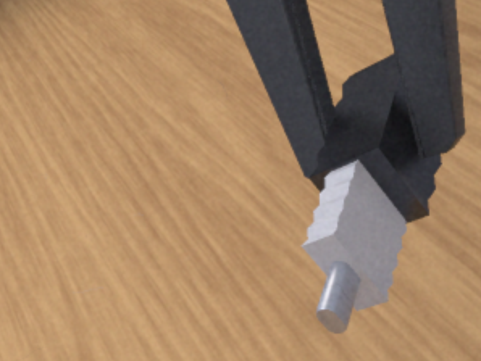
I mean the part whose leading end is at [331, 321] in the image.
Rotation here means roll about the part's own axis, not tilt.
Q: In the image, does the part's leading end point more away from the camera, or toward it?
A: Toward
